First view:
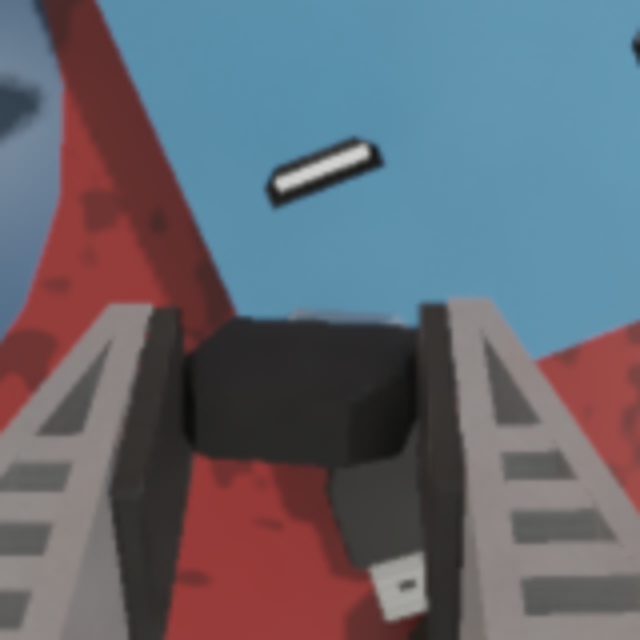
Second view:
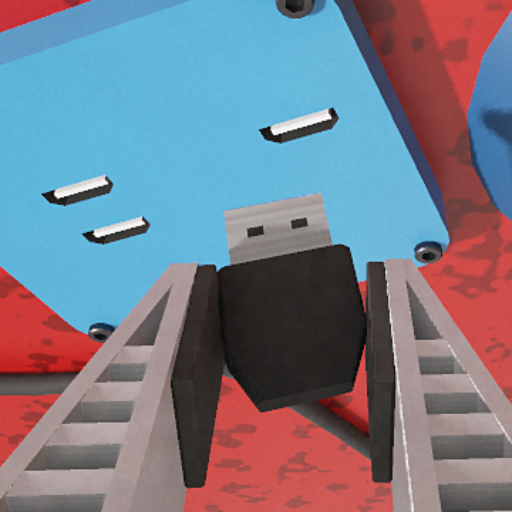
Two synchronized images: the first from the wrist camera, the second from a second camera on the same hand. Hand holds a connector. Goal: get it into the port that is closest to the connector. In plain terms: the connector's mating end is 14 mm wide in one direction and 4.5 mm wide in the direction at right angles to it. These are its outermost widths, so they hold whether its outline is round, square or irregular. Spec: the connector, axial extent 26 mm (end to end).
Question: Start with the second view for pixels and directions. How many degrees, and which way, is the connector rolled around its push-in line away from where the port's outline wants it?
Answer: 21° clockwise.
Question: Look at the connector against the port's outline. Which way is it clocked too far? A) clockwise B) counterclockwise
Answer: A
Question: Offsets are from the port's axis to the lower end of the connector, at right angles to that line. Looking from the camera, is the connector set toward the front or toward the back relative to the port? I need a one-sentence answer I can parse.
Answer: It is set toward the front.
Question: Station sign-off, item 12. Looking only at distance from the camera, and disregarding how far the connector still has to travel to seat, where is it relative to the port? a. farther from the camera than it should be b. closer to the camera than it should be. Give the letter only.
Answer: b
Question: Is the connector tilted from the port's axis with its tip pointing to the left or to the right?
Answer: Left
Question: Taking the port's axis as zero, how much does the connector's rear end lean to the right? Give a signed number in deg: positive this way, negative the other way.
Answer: 12
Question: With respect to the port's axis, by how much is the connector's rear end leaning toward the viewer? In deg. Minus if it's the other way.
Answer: -10
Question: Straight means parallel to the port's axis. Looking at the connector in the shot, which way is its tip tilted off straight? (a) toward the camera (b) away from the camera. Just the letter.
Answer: a
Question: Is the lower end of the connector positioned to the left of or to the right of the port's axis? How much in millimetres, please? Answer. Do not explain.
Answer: 3.7 mm left
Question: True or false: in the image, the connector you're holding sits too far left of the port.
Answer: True
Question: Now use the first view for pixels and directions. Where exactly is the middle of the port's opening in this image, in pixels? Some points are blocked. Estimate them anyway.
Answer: (321, 170)
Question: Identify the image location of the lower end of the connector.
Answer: (345, 333)
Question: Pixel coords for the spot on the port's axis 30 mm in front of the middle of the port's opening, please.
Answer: (310, 277)
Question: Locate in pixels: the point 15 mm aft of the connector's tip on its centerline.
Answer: (308, 382)
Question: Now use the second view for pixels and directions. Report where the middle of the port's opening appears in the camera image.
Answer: (300, 127)
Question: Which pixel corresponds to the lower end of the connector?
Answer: (273, 207)
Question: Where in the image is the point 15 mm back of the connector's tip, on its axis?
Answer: (290, 307)
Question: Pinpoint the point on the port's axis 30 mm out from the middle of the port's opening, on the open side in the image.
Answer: (295, 273)
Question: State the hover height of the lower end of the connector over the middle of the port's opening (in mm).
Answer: 24.5
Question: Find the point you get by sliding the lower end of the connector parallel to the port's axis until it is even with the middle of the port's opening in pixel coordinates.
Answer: (281, 93)
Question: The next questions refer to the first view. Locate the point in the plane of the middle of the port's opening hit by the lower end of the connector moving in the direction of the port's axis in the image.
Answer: (348, 237)
